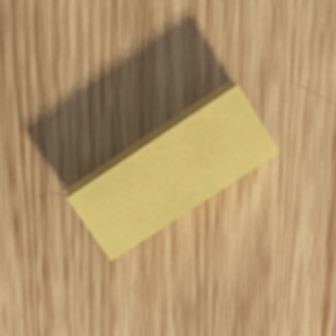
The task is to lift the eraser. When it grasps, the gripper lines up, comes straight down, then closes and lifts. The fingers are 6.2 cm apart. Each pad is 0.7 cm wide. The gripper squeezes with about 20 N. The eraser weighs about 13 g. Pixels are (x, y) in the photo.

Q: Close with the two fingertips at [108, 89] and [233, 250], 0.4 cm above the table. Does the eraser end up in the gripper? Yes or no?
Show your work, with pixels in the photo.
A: Way in: clear.
The fingers overlap it by 0.9 cm from their tips.
Width at the pads: 2.2 cm
Once gripped, the pads press on it head-on.
Weight: about 13 g
Center of mass: [169, 171], 0.1 cm horizontally from the middle of where it's gripped
The pads can hold that.
Answer: Yes
